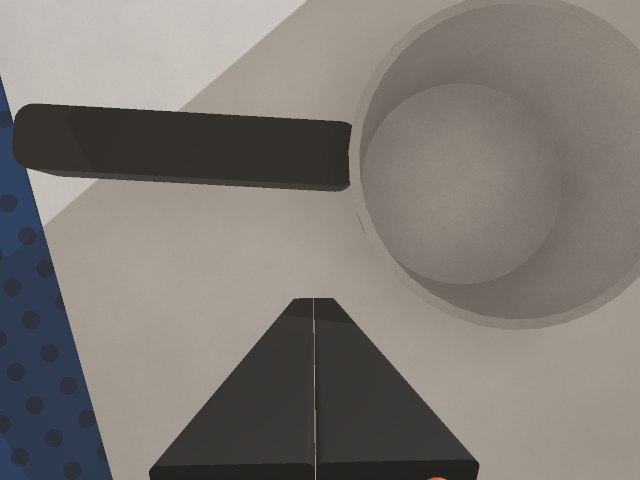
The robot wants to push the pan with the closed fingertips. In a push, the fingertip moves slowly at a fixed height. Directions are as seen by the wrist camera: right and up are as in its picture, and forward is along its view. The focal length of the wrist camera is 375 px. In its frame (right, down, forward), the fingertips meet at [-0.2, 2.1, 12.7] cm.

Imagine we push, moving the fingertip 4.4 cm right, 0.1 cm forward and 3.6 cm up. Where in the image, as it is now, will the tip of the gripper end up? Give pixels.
[441, 197]

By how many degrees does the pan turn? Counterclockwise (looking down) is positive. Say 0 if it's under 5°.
0
